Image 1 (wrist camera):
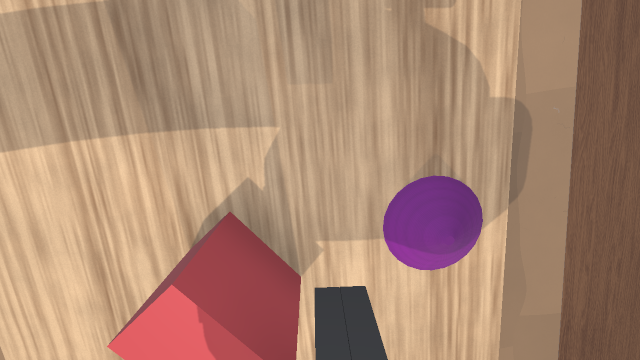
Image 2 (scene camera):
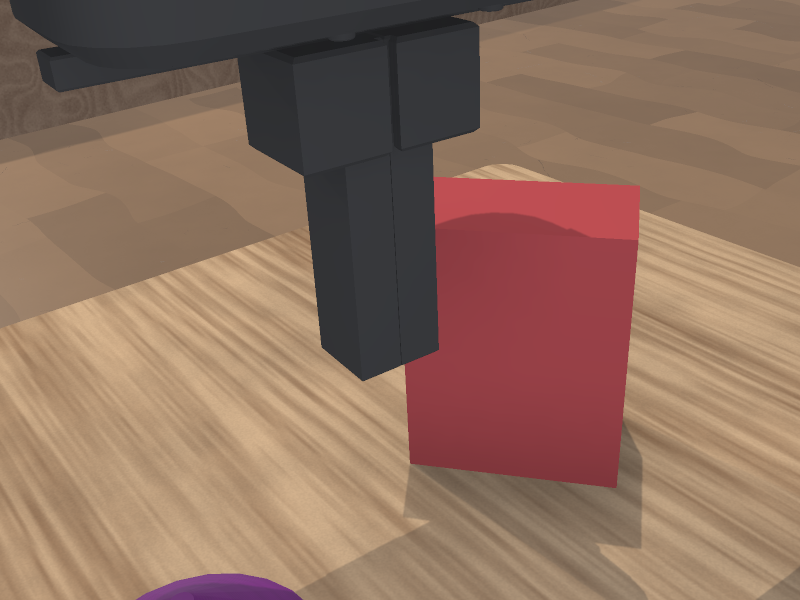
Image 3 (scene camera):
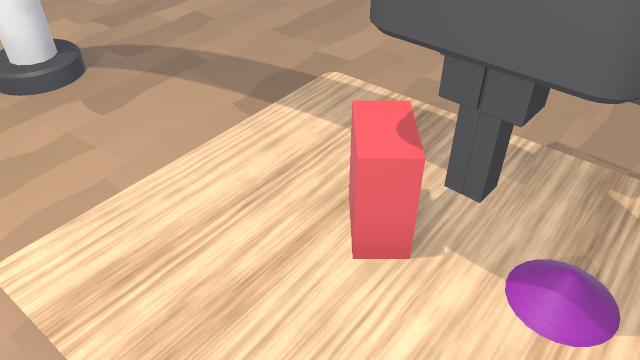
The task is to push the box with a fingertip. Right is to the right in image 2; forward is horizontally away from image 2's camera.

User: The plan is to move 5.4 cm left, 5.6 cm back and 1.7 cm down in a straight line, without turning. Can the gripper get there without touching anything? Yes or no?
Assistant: Yes
